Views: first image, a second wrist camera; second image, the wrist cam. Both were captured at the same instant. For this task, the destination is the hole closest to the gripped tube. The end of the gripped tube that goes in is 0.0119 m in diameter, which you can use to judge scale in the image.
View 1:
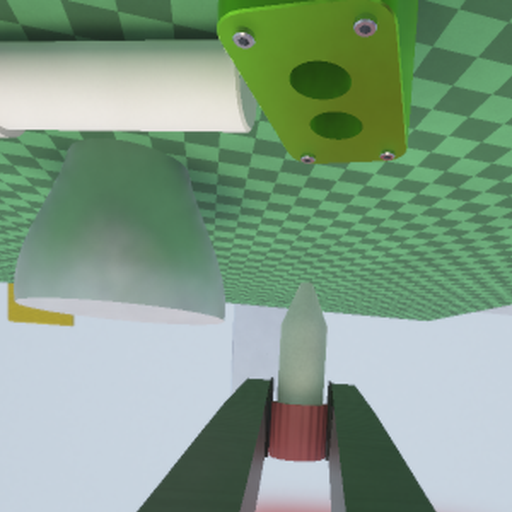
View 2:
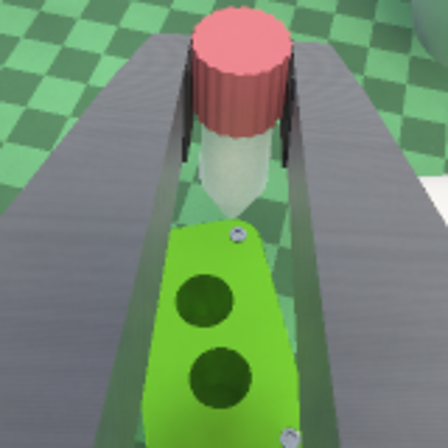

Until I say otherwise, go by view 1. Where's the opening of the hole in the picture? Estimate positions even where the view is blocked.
(336, 126)

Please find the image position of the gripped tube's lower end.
(306, 283)

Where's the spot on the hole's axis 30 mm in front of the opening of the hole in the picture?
(328, 248)

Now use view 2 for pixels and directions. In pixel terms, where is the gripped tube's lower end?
(232, 211)

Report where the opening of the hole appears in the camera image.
(204, 300)

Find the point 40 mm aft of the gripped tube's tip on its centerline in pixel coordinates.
(240, 60)

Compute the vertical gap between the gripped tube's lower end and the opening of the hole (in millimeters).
39.7 mm

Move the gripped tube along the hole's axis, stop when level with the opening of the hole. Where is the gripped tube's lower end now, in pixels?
(226, 311)

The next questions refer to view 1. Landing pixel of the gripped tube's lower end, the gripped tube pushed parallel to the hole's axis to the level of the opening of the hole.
(316, 119)

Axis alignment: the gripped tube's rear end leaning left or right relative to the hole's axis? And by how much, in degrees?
0°

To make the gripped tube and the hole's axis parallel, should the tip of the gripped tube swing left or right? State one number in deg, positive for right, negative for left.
0

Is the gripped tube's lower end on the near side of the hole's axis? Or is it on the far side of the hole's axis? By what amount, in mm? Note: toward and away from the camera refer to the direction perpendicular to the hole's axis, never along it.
Near side, 2.7 mm

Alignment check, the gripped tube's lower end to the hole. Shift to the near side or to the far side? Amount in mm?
Far side, 2.7 mm

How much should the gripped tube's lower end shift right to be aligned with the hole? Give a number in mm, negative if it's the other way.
5.1

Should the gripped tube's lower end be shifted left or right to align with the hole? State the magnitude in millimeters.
Right, 5.1 mm

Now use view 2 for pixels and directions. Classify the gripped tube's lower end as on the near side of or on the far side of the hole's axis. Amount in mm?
Near side, 2.8 mm

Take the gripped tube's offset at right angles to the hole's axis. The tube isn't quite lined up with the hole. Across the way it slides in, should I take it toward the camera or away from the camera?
away
